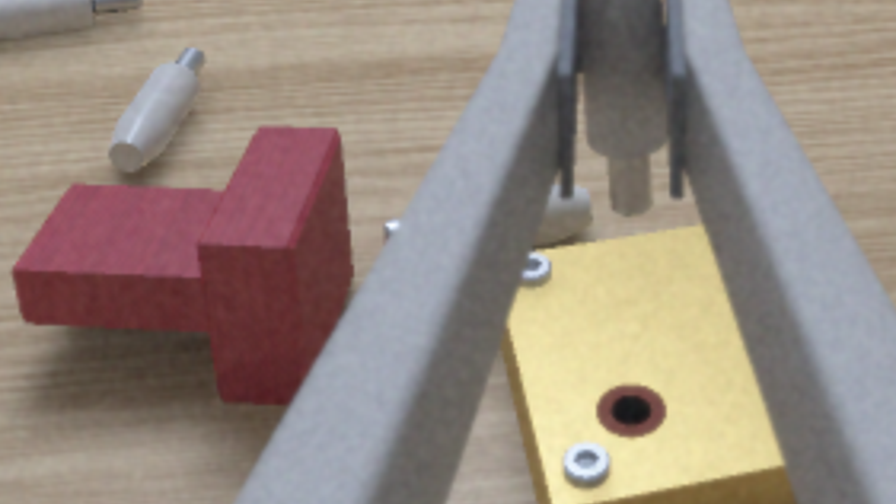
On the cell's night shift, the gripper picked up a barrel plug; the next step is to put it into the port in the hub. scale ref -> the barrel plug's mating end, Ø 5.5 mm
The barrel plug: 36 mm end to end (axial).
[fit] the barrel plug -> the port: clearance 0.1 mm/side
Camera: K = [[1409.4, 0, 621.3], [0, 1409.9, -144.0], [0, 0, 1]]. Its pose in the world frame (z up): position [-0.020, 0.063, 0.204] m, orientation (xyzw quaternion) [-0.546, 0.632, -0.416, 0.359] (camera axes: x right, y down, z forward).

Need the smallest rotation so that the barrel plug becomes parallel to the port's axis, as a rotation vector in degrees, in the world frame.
[3, -2, 0]

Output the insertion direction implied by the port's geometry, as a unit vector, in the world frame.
[0.00, 0.00, -1.00]

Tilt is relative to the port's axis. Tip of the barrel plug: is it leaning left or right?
Right.

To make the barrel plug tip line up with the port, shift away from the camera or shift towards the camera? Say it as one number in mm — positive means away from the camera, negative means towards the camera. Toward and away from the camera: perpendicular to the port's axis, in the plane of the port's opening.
3.2

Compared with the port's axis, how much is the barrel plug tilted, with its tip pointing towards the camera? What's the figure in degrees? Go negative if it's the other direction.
1

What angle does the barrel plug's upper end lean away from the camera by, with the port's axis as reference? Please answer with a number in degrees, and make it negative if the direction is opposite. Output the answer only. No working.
1
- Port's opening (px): (631, 410)
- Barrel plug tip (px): (631, 208)
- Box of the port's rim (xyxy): [610, 395, 651, 426]
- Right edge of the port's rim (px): (651, 410)
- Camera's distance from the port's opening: 21.3 cm
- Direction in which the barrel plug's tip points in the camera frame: [0.05, 0.93, 0.38]
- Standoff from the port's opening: 37.2 mm
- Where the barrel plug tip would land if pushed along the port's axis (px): (631, 427)
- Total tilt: 3°
